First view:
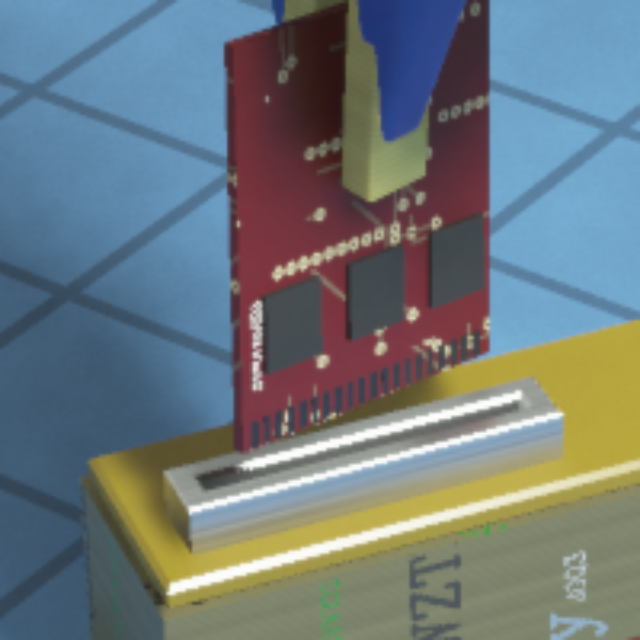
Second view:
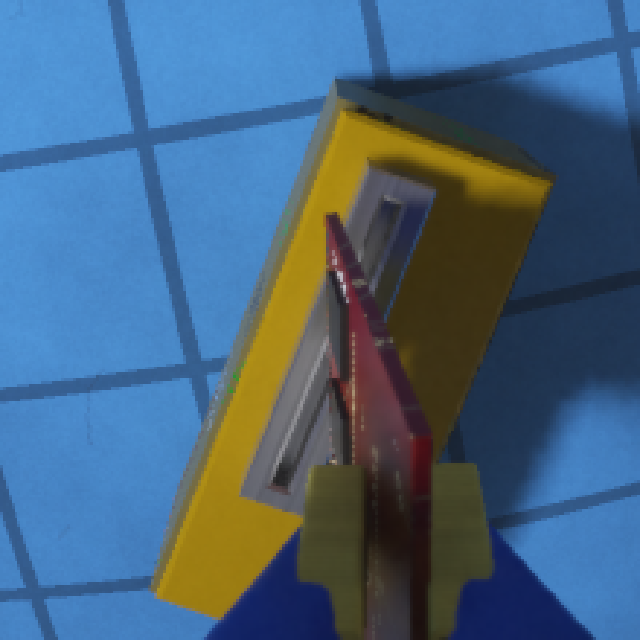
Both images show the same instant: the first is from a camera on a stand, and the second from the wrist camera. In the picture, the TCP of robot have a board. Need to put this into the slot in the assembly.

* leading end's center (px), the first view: (365, 401)
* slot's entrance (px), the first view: (365, 440)
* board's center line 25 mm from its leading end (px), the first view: (362, 217)
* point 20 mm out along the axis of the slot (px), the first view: (359, 309)
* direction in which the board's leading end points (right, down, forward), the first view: [0.00, 0.93, 0.37]
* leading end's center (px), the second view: (334, 368)
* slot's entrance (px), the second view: (335, 352)
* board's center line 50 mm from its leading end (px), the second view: (411, 615)
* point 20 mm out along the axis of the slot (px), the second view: (338, 407)
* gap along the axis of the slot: 6.2 mm
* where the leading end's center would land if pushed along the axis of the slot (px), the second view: (333, 352)
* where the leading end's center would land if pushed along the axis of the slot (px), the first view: (366, 441)
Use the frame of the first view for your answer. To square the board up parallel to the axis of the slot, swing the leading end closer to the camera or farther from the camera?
farther
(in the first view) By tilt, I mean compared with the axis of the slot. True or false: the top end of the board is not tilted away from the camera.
False
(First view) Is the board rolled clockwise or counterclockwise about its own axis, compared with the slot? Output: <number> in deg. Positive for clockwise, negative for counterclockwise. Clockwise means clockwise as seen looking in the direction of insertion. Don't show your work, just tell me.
-22
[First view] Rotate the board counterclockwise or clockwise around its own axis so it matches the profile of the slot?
clockwise
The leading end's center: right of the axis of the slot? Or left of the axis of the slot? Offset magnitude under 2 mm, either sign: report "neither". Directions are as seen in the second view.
neither
